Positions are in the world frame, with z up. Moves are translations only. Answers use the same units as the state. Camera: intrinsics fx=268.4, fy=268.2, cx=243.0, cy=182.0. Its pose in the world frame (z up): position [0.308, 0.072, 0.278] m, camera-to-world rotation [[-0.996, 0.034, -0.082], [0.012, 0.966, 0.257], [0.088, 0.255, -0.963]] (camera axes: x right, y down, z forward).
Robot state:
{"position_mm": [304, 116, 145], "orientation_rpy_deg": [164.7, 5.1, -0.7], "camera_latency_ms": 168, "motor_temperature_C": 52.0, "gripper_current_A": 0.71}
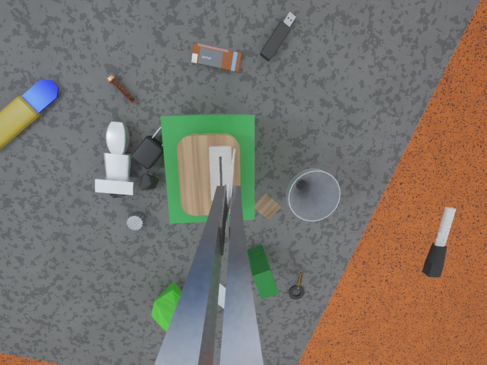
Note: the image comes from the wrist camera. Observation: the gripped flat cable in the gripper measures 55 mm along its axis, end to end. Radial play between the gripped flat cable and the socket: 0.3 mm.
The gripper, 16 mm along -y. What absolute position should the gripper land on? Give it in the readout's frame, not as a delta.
[304, 100, 145]

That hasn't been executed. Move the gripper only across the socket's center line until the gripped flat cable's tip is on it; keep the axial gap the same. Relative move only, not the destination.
[8, 10, 0]

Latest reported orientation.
[164.7, 5.1, -0.7]
